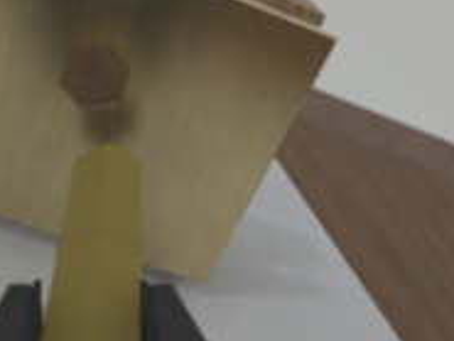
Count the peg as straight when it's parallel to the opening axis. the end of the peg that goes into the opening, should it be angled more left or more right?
left

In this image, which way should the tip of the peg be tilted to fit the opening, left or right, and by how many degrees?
Left, 2 degrees

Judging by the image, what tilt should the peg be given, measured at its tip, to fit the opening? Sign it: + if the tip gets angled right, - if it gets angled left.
-2°

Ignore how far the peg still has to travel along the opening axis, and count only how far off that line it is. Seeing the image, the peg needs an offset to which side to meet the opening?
The left

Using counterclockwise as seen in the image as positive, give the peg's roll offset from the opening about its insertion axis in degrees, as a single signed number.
20

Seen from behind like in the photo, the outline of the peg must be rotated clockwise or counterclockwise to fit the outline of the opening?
clockwise

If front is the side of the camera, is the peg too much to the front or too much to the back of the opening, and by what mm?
Too much to the back, 18.1 mm.
